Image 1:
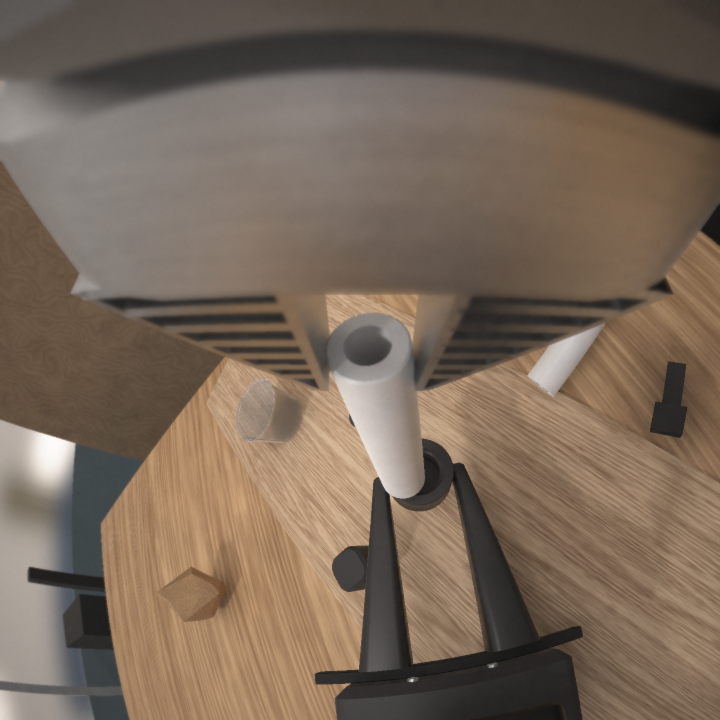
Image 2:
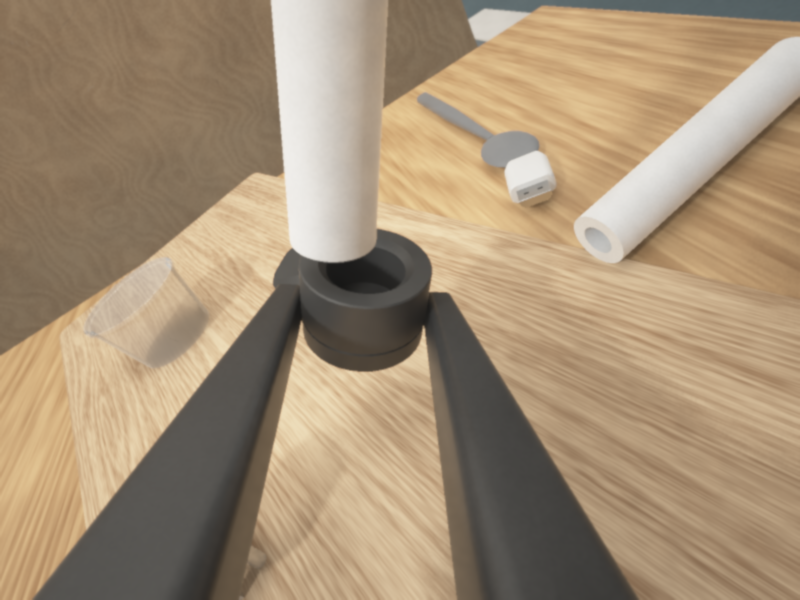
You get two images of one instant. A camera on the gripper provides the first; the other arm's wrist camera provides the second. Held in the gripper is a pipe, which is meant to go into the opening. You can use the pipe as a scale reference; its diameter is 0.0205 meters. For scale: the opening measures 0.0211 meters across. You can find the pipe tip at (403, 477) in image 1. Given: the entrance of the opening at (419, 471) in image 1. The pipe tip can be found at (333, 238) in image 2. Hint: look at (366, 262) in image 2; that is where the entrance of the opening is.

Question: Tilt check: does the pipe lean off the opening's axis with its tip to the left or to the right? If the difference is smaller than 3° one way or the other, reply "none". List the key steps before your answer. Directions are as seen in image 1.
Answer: Tip at (403, 477)
50 mm back along its center line: (393, 439)
If it were straight, that would be at (395, 446)
The difference has a component of 2.6 px to the left
At about 2.79 px/mm, that's 2.6 / 2.79 = 0.9 mm
Its back end leans asin(0.9 / 50) = 1° that way, so its tip points to the right
Final answer: none

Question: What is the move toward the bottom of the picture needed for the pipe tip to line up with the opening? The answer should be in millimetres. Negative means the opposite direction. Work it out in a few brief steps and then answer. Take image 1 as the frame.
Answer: Tip at (403, 477), opening at (419, 471)
Gap along the axis ≈ 10.0 mm
Pushed straight in, it lands at (404, 482)
Its miss has a component of 10.3 px toward the bottom of the picture
Scale that way ≈ 1.93 px/mm
Offset = 10.3 / 1.93 = 5.3 mm
Final answer: -5.3

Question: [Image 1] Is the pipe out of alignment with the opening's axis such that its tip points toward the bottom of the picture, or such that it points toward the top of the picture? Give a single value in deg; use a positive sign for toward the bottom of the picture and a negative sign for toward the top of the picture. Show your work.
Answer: Tip at (403, 477)
50 mm back along its center line: (393, 439)
If it were straight, that would be at (395, 446)
The difference has a component of 7.3 px toward the top of the picture
At about 2.64 px/mm, that's 7.3 / 2.64 = 2.8 mm
Its back end leans asin(2.8 / 50) = 3° that way, so its tip points toward the bottom of the picture
Final answer: 3

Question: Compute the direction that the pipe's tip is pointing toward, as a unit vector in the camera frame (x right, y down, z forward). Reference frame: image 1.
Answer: [0.16, 0.54, 0.83]

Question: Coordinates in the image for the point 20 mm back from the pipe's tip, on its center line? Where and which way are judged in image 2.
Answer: (332, 157)

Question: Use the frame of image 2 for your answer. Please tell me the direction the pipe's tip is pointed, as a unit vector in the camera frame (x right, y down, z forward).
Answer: [-0.06, 0.79, 0.61]

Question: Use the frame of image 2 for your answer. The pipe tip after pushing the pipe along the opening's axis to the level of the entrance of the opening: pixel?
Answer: (333, 271)

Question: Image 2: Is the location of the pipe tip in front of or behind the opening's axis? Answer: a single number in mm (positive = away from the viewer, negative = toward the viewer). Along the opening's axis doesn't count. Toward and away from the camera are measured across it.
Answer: -4.0
